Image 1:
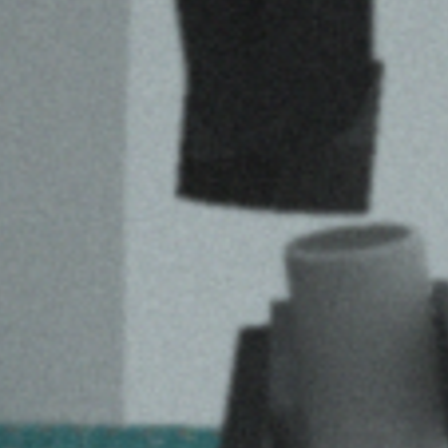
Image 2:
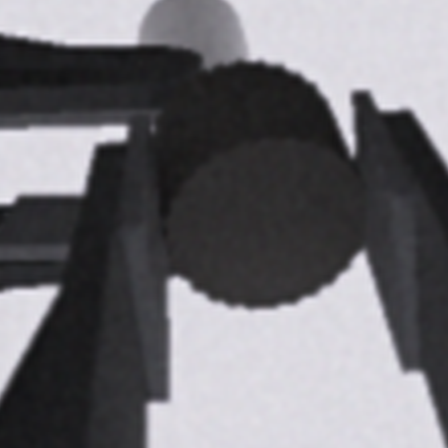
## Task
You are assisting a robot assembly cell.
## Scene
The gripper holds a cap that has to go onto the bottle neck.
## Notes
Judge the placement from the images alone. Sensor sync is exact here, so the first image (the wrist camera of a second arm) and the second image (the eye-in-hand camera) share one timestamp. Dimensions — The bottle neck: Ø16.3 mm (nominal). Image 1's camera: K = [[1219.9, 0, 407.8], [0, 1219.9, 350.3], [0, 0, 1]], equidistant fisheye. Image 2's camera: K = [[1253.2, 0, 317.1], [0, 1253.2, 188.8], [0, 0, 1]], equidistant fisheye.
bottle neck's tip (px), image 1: [353, 238]
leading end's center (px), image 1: [272, 203]
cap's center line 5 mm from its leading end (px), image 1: [276, 160]
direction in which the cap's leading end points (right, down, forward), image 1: [-0.10, 0.97, 0.20]
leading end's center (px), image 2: [243, 143]
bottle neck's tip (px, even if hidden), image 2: [206, 200]
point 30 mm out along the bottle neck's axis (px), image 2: [217, 307]
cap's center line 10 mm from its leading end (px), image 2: [257, 189]
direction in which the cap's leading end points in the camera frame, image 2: [-0.20, -0.55, 0.81]
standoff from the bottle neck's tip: 4.4 mm
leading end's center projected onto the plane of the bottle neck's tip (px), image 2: [241, 132]
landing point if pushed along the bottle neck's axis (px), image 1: [277, 239]

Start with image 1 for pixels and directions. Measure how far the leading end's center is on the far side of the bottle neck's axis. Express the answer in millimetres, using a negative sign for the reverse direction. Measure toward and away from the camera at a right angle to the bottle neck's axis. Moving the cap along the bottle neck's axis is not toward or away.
4.9

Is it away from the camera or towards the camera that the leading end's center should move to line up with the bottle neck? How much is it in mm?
4.9 mm towards

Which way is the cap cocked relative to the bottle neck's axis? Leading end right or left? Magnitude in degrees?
13° left

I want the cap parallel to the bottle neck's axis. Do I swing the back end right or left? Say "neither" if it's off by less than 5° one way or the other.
left

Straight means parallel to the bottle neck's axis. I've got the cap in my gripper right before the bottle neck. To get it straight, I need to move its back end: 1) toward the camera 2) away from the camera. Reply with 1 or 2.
1

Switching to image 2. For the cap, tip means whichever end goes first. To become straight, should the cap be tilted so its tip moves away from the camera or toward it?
It should be tilted so its tip moves away from the camera.
